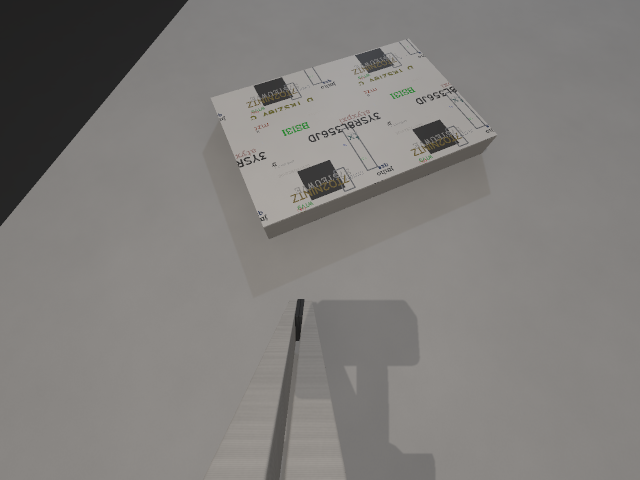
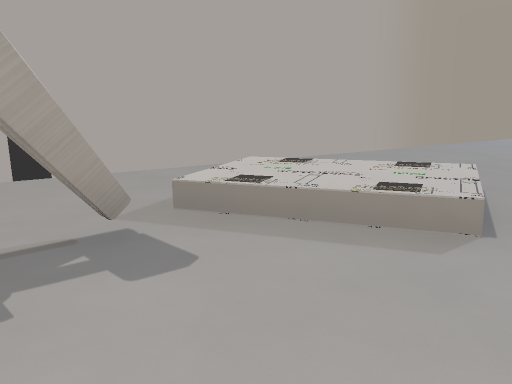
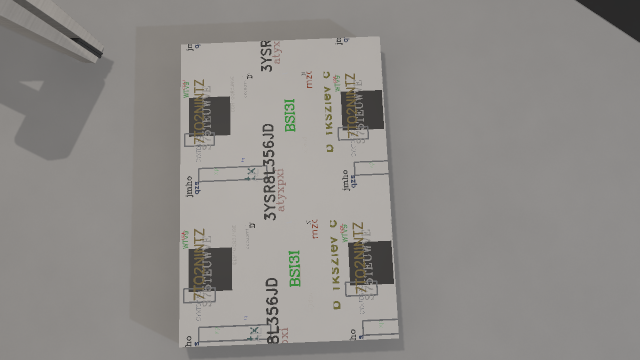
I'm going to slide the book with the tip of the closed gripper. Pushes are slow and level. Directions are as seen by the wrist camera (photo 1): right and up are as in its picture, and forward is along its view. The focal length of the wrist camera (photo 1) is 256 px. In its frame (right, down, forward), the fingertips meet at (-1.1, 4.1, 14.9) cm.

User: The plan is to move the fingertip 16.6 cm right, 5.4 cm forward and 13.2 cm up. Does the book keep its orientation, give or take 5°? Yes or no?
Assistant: Yes
